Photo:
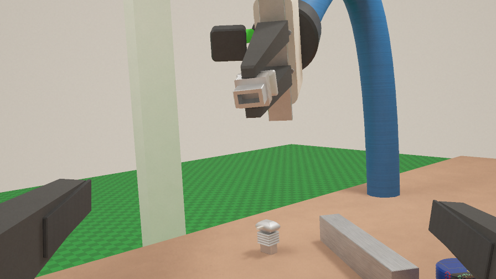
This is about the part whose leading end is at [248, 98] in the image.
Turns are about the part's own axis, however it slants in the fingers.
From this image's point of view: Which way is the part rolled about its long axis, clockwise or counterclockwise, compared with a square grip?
Counterclockwise
